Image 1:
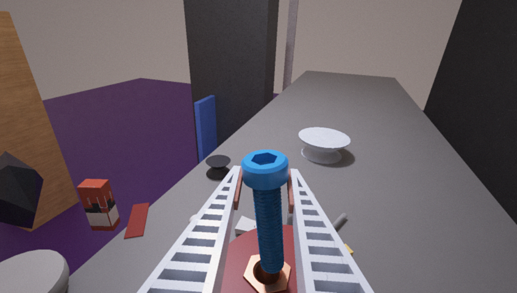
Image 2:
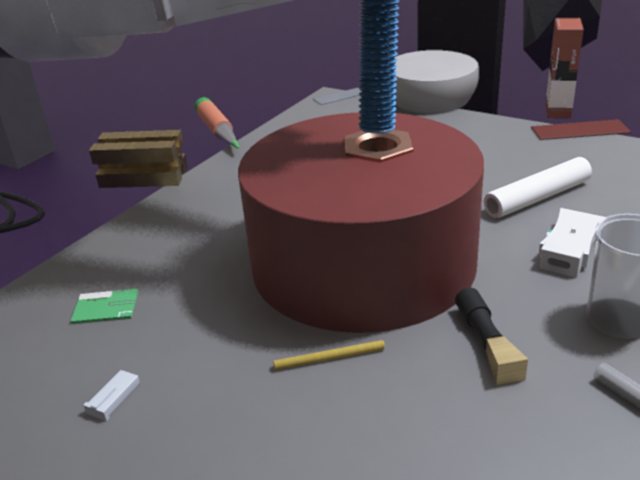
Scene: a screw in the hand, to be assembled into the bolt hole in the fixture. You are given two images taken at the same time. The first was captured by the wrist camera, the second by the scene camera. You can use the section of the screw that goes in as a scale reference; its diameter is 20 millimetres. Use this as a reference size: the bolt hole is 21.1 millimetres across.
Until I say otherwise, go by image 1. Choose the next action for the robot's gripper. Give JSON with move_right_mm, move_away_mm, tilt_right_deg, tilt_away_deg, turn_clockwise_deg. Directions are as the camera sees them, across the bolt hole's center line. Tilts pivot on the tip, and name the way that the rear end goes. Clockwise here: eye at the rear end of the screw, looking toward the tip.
{"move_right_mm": -3.4, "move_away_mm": -0.6, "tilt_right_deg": 7, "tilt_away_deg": 0, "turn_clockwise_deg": 0}
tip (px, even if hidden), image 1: (272,263)
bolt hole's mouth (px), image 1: (267,271)
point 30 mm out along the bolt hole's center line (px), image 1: (269,245)
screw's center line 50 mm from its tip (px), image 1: (268,215)
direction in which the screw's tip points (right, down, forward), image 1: [0.09, 0.90, 0.43]
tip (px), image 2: (376,128)
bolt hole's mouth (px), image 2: (377,141)
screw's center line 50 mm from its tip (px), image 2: (378,32)
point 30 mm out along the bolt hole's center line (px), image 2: (376,89)
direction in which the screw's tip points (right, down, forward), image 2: [0.02, 0.89, 0.45]
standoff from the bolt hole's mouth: 9.4 mm
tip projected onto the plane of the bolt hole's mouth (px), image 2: (377,144)
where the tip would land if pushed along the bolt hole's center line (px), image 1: (271,271)
